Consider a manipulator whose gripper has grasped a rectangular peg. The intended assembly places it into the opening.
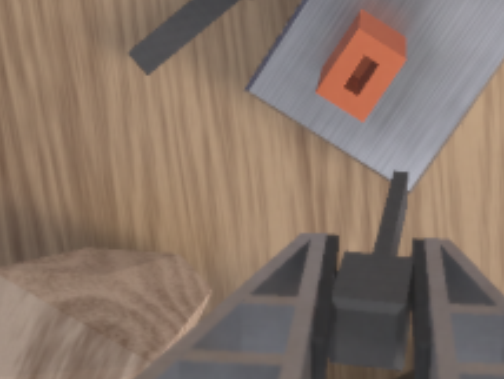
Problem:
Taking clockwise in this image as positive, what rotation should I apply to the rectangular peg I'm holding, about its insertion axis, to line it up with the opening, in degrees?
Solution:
+31°
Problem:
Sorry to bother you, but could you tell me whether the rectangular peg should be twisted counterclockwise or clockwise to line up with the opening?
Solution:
Clockwise
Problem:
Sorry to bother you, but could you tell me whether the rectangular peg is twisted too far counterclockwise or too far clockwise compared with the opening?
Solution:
Counterclockwise
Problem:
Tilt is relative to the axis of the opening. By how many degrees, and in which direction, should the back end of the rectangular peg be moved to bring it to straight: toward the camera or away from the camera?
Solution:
3°, toward the camera
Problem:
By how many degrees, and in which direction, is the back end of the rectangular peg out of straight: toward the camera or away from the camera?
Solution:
3°, away from the camera
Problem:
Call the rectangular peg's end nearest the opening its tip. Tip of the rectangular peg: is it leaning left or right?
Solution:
Right.
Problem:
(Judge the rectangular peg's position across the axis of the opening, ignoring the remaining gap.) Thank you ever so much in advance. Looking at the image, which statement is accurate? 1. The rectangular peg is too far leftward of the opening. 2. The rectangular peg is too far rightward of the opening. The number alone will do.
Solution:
2
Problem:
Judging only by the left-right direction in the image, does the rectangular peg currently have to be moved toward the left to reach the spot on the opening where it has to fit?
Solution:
Yes
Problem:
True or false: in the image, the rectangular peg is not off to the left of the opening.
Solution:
True
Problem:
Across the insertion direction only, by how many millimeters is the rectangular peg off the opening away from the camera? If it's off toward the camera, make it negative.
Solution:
+10 mm
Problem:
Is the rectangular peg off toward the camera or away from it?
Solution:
away
